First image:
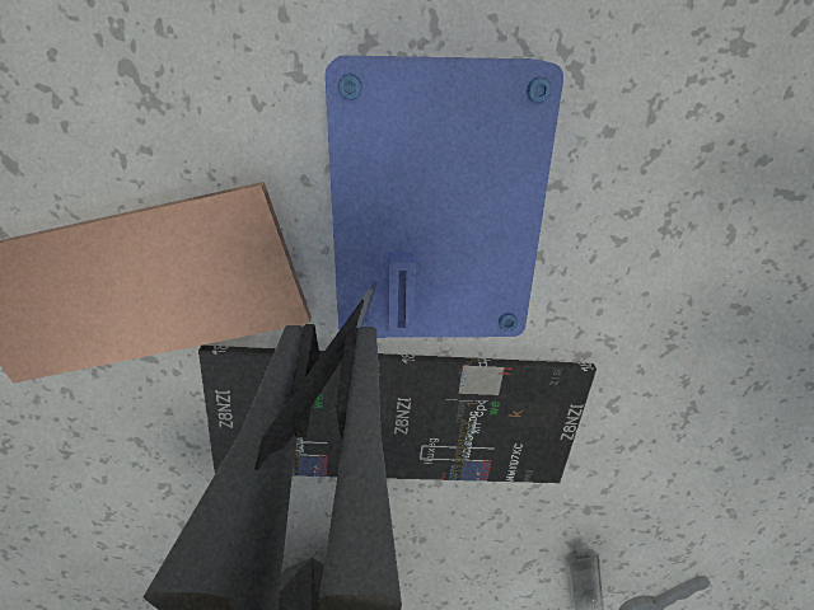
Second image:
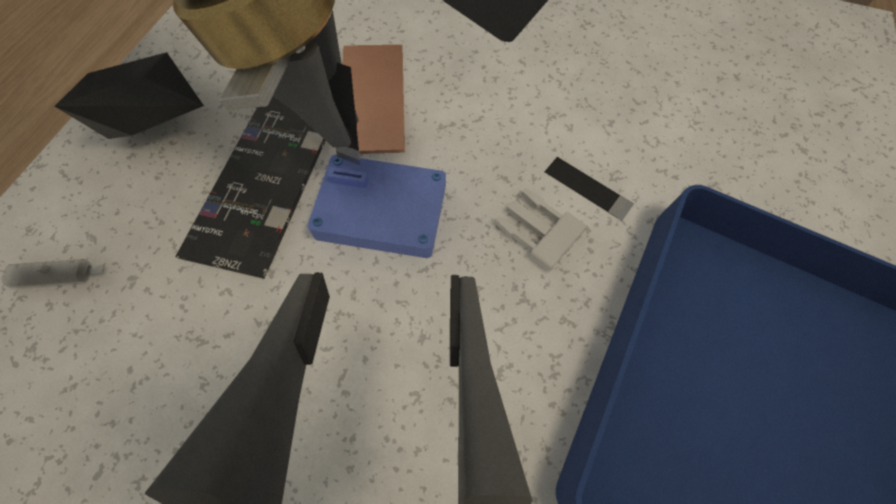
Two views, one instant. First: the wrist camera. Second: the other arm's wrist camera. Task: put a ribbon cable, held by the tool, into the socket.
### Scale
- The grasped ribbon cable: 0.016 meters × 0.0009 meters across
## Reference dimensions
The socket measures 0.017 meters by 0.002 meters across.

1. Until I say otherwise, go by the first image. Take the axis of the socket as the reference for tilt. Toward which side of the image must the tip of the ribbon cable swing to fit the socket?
Left
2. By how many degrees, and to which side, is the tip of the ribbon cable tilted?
17.1° to the right
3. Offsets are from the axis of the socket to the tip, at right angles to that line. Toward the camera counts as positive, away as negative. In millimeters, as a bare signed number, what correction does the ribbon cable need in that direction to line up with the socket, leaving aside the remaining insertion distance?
1
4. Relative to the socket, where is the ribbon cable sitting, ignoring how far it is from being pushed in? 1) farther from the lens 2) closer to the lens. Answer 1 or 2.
1
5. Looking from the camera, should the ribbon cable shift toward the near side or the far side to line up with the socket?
Near side
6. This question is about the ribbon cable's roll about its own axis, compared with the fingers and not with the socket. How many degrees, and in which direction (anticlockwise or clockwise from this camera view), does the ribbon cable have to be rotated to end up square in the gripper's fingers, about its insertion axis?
17.0°, anticlockwise
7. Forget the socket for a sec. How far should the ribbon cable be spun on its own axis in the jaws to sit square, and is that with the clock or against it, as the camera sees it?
17.0 degrees against the clock
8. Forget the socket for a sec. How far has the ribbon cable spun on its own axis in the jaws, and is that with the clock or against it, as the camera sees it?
17.0 degrees with the clock
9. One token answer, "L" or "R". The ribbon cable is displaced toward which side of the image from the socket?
L
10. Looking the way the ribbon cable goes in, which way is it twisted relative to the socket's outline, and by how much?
Clockwise, 17.0°
